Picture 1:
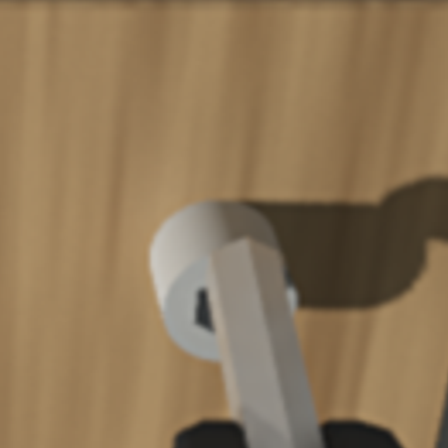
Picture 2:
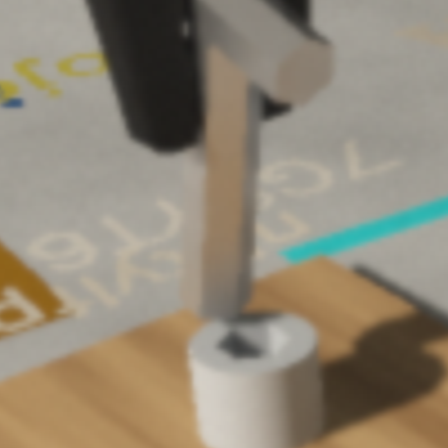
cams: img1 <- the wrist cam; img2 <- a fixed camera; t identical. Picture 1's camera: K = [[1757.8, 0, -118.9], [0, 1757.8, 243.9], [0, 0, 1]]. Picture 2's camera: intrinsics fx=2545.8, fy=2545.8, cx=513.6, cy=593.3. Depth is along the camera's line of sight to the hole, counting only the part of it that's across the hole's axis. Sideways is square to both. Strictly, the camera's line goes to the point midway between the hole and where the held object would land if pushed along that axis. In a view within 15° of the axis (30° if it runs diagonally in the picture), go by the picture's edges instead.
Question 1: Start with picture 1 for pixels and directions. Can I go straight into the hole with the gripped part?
Not yet. Swing the gripped part's tail end 4 deg right and 13 deg to the near side, pivoting on its tip. Move the gripped part 2 mm left and 6 mm to the far side. Then push it straight in.
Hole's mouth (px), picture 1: (229, 306)
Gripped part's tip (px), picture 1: (240, 261)
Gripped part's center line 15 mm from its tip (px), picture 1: (266, 383)
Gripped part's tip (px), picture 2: (215, 302)
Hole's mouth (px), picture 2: (252, 341)
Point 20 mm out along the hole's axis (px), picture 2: (231, 158)
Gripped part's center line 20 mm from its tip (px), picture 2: (222, 139)
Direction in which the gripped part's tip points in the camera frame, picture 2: [-0.11, 0.70, 0.71]
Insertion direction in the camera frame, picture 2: [0.04, 0.82, 0.57]
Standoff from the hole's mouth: 2 mm
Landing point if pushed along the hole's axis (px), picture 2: (217, 319)
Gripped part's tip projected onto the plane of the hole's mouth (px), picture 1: (236, 250)
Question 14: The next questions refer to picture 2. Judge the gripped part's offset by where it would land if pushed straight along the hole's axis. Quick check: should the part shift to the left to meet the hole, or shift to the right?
It should shift to the right.
